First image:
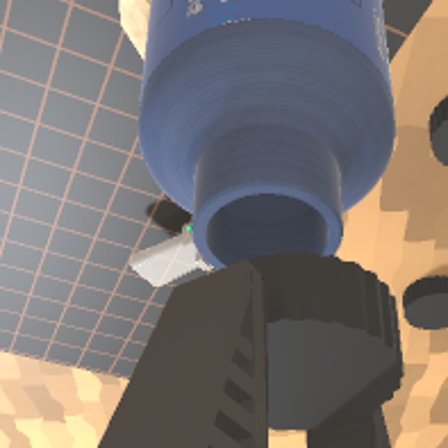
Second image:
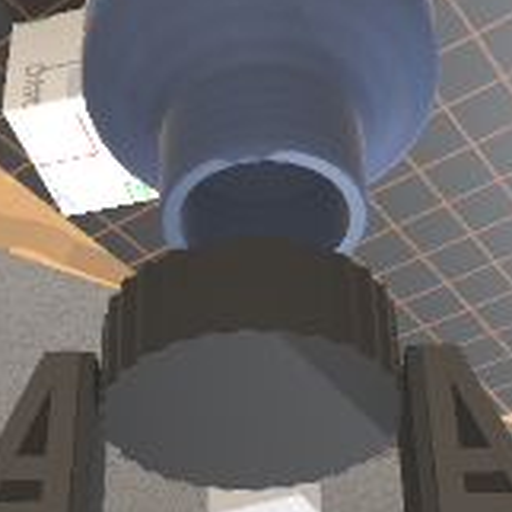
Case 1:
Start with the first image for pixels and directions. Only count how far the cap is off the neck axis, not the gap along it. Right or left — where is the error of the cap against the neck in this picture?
Right
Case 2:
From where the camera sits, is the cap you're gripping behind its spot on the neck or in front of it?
In front
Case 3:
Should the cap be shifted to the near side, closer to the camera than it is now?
No
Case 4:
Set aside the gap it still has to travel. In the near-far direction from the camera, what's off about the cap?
It's too near the camera.
